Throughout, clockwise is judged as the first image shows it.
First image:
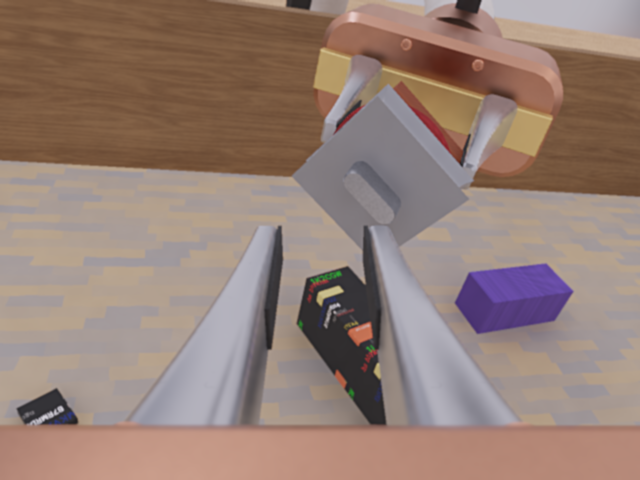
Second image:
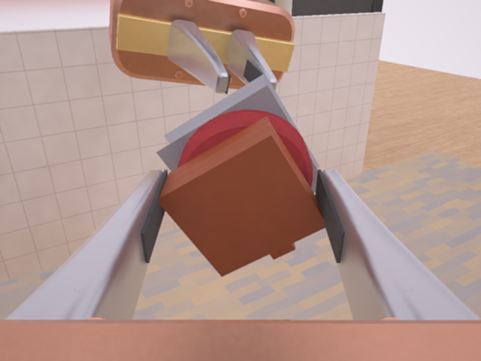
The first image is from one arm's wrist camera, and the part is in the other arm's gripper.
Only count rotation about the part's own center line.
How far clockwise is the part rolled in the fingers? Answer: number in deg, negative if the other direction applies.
32
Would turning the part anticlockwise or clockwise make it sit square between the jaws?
anticlockwise
